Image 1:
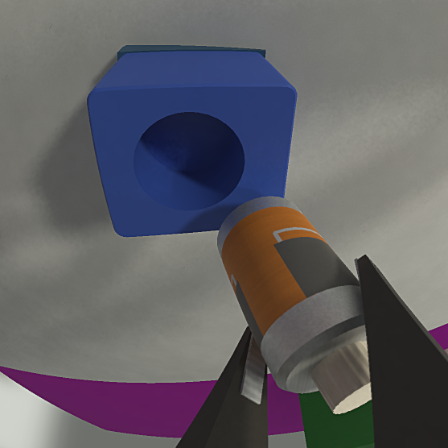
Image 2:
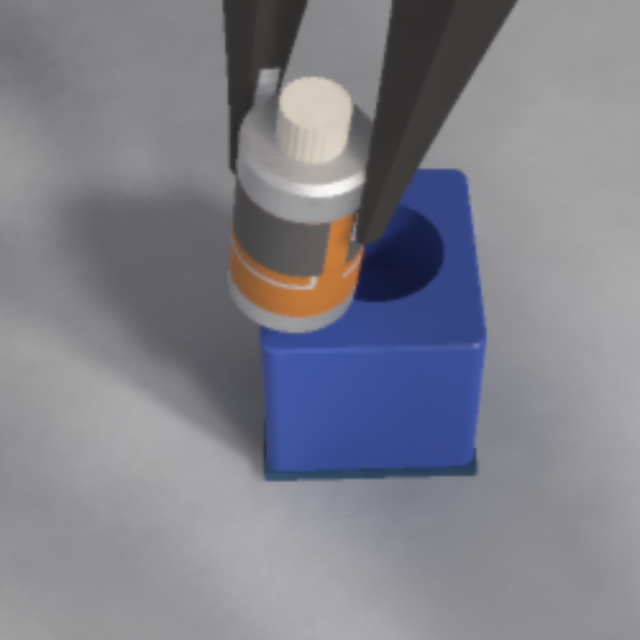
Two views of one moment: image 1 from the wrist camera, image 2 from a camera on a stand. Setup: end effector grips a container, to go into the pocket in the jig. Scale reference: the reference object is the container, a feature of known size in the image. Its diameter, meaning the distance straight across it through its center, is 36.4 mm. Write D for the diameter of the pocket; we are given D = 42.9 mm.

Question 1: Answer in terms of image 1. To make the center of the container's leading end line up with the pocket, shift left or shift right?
Left

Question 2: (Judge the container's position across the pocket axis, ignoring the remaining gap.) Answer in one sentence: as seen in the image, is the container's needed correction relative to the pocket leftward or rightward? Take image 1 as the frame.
Its needed correction is leftward.

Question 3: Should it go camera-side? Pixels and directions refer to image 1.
Yes.

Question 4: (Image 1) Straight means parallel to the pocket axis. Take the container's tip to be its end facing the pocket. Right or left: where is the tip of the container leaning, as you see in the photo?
left

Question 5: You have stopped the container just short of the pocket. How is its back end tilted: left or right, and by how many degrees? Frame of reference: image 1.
Right, 7°

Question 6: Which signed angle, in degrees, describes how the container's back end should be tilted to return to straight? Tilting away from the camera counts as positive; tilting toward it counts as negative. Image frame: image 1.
+5°

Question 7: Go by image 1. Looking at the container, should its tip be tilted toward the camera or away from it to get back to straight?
toward

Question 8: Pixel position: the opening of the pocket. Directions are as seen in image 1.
(189, 165)

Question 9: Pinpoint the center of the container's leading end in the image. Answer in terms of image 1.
(260, 233)

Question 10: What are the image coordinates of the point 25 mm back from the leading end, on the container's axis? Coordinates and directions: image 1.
(284, 274)

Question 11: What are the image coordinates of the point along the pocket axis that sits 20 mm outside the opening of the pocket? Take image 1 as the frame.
(191, 198)

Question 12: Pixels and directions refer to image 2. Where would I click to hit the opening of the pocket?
(373, 249)

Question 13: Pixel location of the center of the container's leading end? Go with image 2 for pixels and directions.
(291, 284)

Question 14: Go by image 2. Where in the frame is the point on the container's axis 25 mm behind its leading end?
(298, 229)

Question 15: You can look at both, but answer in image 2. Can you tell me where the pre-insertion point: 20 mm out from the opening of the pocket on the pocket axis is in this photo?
(375, 202)

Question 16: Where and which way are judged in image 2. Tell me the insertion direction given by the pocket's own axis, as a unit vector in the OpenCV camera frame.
[-0.01, 0.63, 0.78]

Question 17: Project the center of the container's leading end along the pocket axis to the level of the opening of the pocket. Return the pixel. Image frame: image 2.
(292, 315)

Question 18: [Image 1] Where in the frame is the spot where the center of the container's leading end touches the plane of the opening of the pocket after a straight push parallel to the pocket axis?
(253, 212)

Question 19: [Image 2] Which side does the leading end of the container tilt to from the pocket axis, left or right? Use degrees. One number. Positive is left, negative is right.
+6

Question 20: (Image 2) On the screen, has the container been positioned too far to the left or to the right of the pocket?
It has been positioned too far to the left.

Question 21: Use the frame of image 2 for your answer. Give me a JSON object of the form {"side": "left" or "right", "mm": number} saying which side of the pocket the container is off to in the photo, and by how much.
{"side": "left", "mm": 24.3}
